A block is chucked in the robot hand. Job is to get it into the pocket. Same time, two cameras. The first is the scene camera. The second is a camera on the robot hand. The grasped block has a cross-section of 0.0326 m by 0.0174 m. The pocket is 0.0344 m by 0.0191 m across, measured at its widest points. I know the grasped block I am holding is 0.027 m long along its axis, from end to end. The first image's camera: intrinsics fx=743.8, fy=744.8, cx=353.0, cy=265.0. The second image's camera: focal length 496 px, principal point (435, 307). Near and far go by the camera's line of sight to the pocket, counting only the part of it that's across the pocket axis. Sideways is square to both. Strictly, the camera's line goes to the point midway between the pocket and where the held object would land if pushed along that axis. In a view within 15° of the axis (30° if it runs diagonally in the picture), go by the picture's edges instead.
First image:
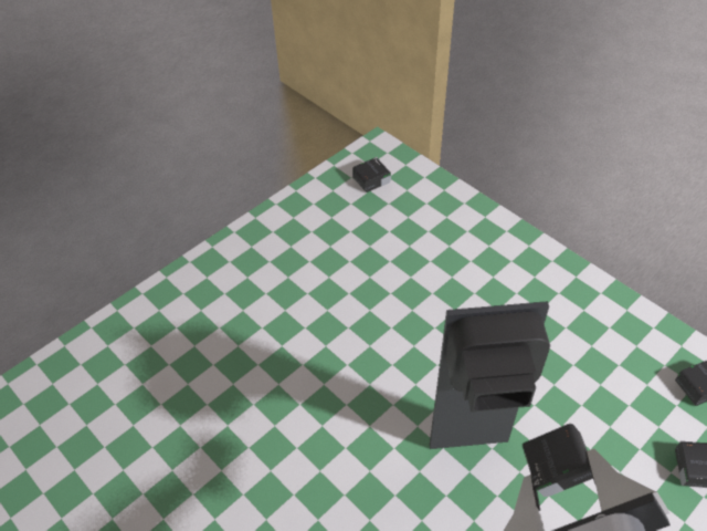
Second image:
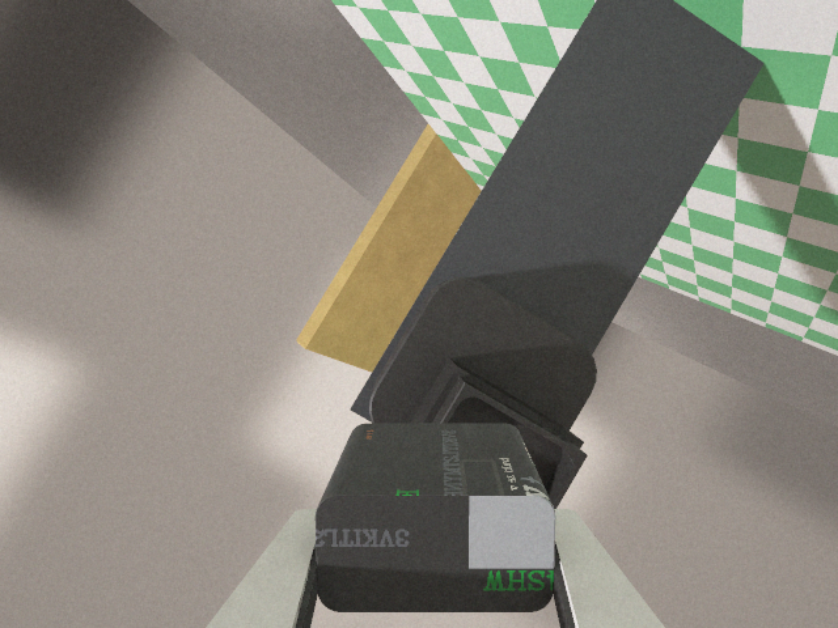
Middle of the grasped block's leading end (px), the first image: (551, 439)
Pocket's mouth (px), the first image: (503, 400)
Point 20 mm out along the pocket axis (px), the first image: (510, 430)
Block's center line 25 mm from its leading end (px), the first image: (564, 477)
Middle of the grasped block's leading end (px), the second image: (435, 466)
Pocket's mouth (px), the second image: (504, 457)
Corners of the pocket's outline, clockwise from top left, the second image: (466, 391), (580, 458), (542, 522), (427, 456)
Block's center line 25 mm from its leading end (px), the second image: (435, 544)
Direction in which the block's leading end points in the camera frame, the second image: [0.00, -0.12, 0.99]
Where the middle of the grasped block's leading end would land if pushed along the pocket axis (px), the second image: (426, 427)
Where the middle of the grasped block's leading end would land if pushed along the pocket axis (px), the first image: (538, 394)

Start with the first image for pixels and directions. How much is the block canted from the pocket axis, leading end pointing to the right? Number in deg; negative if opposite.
-2.7

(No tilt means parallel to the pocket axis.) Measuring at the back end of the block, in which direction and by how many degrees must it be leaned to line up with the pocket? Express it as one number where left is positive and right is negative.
+2.7°

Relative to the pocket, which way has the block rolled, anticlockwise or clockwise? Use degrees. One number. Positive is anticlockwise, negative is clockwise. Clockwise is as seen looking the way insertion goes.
+31.3

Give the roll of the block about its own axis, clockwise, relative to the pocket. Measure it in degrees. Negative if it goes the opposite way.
-31.3

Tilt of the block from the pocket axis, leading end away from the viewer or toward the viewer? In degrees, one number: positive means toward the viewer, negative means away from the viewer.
-7.1

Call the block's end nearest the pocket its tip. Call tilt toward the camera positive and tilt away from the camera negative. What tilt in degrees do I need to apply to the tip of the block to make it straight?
+7.1°

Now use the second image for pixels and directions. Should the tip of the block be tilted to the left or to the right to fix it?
The tip should be tilted to the left.

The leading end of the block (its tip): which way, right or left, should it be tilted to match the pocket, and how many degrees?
Left, 6.7°

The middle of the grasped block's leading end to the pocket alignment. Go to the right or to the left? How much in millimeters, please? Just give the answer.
Right, 14.5 mm

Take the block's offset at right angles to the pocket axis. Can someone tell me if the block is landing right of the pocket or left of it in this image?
It's landing left of it.
